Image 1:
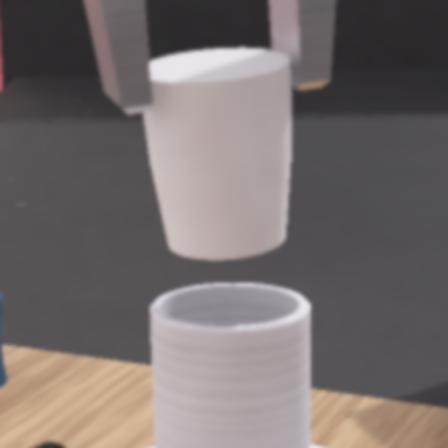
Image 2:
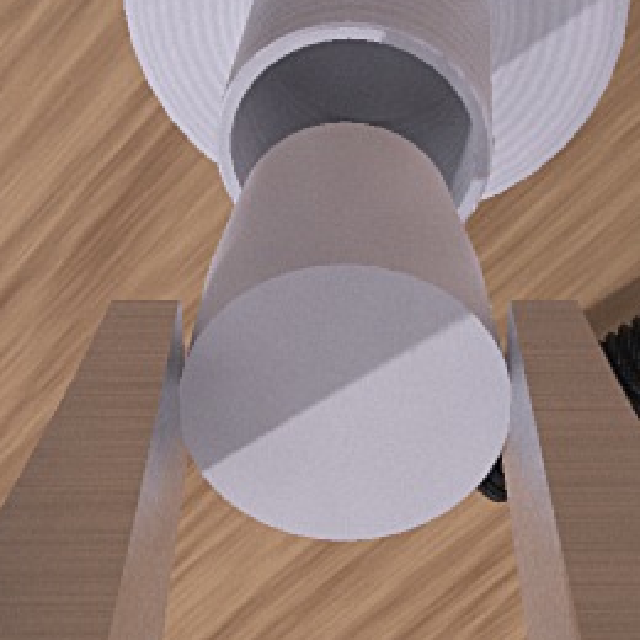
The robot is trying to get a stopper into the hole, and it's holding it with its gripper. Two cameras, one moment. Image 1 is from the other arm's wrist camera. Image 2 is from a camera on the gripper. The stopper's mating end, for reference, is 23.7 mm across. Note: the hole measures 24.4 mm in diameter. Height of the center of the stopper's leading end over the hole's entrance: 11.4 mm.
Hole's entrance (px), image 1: [229, 304]
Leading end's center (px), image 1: [226, 239]
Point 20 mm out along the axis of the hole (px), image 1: [227, 191]
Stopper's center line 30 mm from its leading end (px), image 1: [214, 68]
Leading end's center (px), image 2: [345, 220]
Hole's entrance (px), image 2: [353, 152]
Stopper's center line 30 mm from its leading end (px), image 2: [345, 405]
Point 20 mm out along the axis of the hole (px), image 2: [337, 260]
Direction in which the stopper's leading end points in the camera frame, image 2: [-0.02, -0.48, 0.88]
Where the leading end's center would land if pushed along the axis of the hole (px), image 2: [353, 161]
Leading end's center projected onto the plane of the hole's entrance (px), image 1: [228, 303]

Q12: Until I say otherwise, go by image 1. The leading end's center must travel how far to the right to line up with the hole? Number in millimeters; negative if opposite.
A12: 0.3

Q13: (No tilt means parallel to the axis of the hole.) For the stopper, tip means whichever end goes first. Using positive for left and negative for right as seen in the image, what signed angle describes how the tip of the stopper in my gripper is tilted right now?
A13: -3°

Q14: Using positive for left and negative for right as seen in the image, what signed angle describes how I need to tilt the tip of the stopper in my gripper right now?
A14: 3°

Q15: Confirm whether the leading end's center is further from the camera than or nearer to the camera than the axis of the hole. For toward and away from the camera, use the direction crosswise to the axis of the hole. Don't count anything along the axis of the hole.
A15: Further

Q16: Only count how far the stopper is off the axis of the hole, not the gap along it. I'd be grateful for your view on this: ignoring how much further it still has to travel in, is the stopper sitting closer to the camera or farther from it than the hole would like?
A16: farther
